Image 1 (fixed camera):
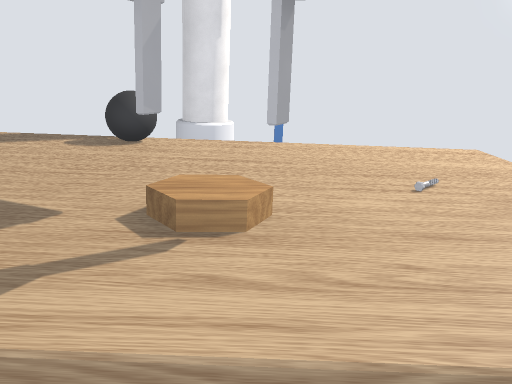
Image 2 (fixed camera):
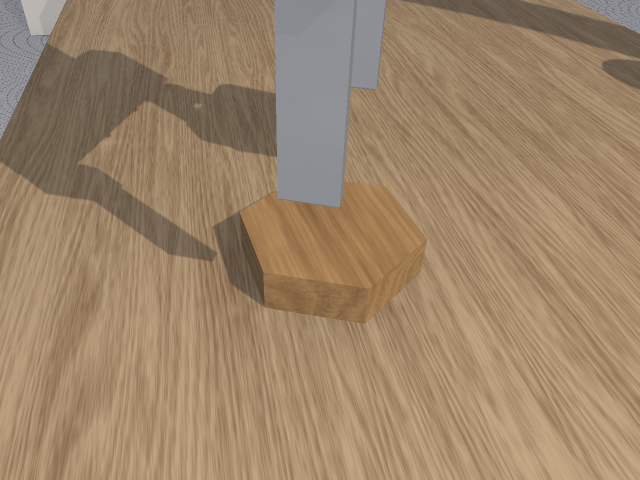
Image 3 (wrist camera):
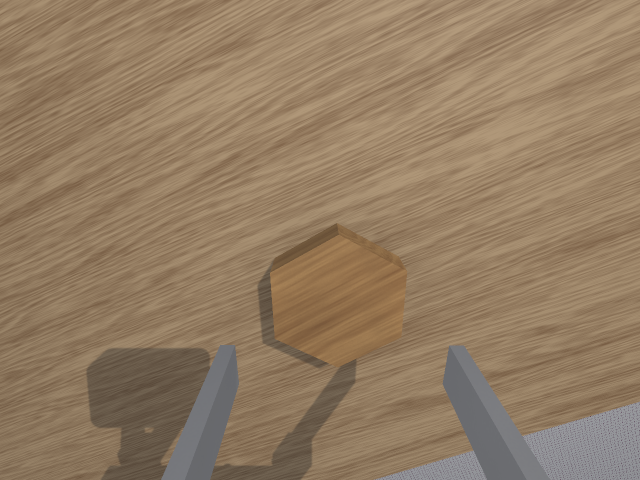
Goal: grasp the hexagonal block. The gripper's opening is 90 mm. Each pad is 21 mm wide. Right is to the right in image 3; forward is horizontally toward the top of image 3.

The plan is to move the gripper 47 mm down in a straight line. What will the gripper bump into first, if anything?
Nothing
